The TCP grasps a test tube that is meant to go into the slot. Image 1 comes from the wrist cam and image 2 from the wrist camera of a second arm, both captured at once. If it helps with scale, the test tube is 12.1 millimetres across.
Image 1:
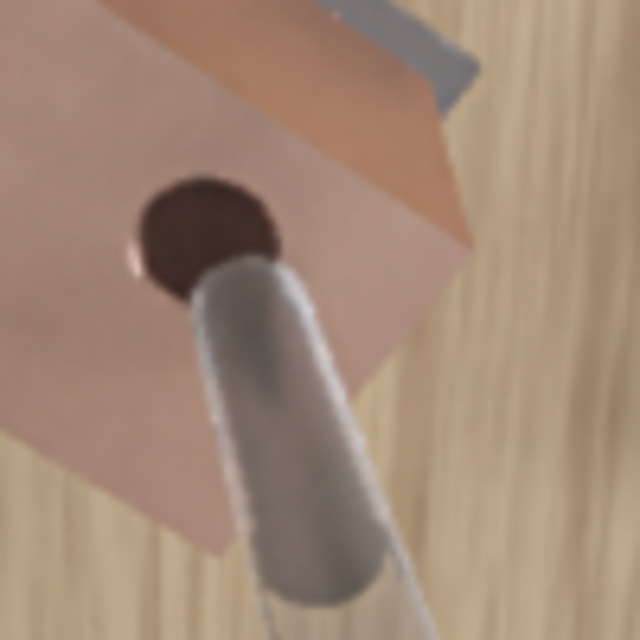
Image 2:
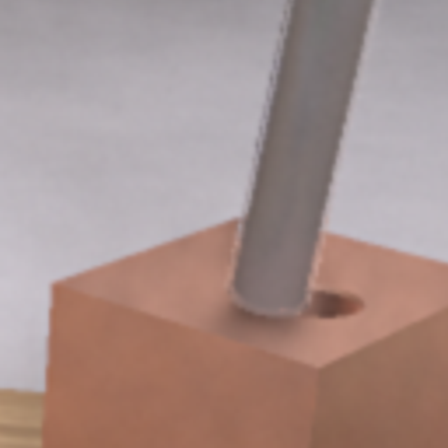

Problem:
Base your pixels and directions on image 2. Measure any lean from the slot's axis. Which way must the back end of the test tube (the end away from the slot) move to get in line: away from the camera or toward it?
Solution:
Away from the camera
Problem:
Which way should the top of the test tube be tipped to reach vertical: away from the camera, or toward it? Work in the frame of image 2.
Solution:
away
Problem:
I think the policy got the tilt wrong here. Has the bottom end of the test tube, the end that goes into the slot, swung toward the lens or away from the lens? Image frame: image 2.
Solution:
away
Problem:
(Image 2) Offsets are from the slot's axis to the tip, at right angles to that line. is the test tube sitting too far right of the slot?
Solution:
no
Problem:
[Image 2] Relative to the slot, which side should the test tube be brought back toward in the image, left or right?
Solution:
Right
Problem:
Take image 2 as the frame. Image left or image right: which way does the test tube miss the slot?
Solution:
Image left
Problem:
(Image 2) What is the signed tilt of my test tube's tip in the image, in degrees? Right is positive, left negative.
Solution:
-6°
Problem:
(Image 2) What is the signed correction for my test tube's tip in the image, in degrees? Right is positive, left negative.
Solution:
6°
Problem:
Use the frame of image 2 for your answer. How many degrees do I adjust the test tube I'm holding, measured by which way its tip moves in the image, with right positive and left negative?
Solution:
6°
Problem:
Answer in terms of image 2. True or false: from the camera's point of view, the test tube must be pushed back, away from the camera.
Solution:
True
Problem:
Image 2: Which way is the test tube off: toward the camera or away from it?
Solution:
Toward the camera, 5.0 mm.
